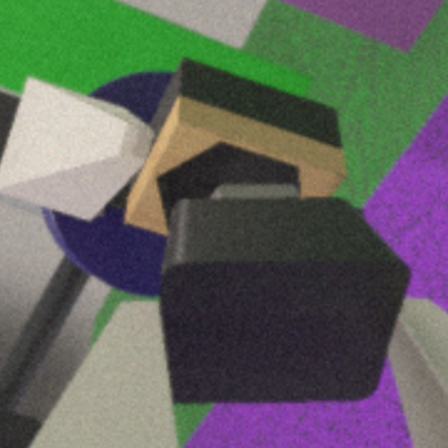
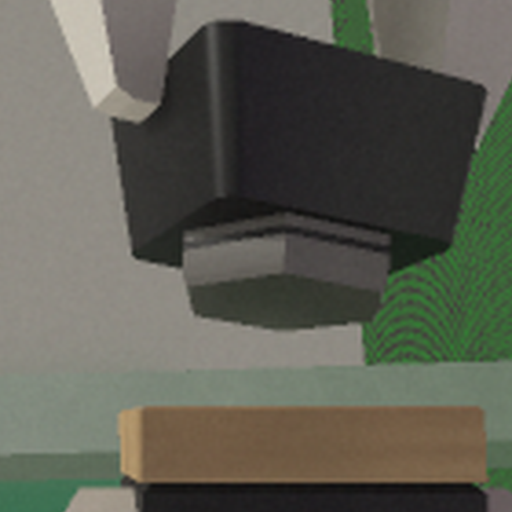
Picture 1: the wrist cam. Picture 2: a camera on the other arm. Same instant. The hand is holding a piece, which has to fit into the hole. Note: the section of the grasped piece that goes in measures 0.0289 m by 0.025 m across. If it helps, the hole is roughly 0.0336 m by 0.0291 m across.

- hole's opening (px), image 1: [230, 201]
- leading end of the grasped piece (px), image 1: [249, 232]
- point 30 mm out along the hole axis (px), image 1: [229, 312]
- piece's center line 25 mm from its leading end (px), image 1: [272, 324]
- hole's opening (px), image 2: [281, 408]
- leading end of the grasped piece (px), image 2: [282, 304]
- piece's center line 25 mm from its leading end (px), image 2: [288, 127]
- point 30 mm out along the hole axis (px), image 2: [275, 170]
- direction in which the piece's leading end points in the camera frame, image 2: [-0.09, 0.96, -0.27]
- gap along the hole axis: 14 mm
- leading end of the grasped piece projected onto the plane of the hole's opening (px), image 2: [285, 409]
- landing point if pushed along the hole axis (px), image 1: [248, 186]
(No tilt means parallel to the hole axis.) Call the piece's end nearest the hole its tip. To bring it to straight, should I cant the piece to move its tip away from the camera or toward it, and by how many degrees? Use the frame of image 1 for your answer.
Tip toward the camera, 7°
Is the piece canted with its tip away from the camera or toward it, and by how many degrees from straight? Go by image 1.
Tip away from the camera, 7°
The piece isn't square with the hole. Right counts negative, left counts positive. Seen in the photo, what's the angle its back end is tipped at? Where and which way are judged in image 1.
-8°
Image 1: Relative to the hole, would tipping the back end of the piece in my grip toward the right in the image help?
No
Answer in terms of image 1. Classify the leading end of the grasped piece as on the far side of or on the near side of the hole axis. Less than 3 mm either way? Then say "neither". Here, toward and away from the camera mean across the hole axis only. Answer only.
near side
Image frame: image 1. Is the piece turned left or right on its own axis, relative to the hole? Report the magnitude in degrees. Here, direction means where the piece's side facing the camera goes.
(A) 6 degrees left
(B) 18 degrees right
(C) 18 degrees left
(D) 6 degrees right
C
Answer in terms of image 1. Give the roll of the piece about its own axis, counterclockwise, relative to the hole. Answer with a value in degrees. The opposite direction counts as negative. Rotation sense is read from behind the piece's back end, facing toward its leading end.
18
